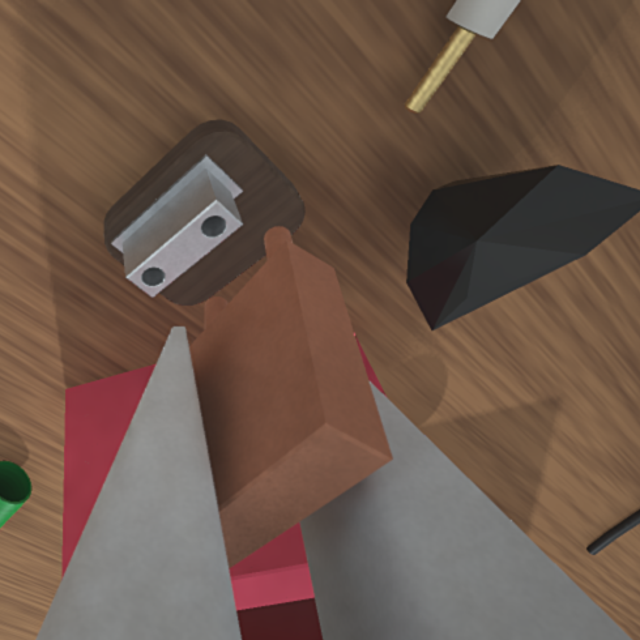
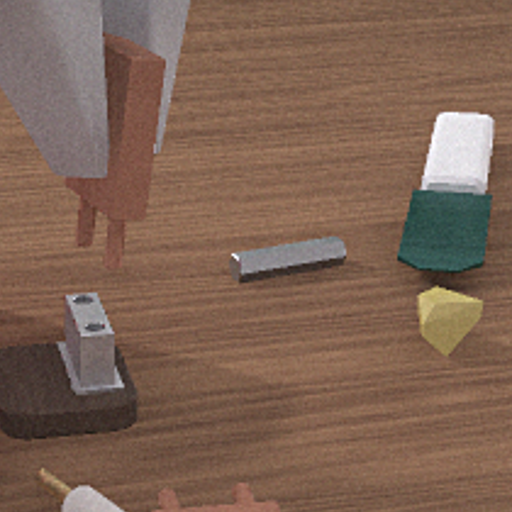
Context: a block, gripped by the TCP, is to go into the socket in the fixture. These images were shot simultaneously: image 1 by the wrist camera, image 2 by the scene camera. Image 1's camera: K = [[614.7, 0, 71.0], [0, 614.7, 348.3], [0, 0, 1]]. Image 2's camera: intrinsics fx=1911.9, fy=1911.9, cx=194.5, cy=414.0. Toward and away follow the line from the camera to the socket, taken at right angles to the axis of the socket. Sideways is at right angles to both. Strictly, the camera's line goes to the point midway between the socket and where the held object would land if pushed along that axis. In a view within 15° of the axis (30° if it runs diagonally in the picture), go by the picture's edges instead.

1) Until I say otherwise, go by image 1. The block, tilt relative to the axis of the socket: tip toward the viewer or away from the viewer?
Away

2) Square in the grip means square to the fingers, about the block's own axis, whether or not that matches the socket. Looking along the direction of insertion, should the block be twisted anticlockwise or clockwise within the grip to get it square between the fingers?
anticlockwise

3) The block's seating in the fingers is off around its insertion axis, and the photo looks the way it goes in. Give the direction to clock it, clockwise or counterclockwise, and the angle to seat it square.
counterclockwise, 27.7°

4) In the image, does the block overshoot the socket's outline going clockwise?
No.

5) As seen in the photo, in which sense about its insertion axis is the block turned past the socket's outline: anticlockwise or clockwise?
anticlockwise

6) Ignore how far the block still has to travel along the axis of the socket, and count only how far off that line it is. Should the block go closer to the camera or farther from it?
Farther

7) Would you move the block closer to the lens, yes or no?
No

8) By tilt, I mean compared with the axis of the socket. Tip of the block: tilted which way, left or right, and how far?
7.1° to the right

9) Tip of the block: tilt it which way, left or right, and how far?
7.1° to the left

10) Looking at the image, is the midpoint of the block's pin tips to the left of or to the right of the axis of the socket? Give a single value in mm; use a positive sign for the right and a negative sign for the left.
11.2

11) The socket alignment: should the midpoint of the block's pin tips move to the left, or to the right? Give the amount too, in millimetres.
Left, 11.2 mm
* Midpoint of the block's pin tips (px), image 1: (245, 271)
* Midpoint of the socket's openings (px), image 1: (182, 252)
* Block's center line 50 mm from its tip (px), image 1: (266, 476)
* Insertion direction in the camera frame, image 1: [0.01, -0.68, 0.74]
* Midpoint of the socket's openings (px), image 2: (88, 313)
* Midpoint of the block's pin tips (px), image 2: (97, 256)
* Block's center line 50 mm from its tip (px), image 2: (120, 64)
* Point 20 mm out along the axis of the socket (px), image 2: (87, 243)
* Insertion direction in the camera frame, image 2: [0.00, 0.89, 0.45]
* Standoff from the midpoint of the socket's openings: 21.6 mm
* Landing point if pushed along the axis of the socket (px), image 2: (99, 332)
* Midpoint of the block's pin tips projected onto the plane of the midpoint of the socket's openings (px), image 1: (225, 214)

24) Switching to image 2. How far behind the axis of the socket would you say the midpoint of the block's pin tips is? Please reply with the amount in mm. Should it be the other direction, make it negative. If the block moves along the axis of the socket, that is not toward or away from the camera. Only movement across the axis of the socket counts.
-12.7

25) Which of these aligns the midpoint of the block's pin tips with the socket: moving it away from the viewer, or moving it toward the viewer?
Away

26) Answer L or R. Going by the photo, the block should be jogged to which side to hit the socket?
L
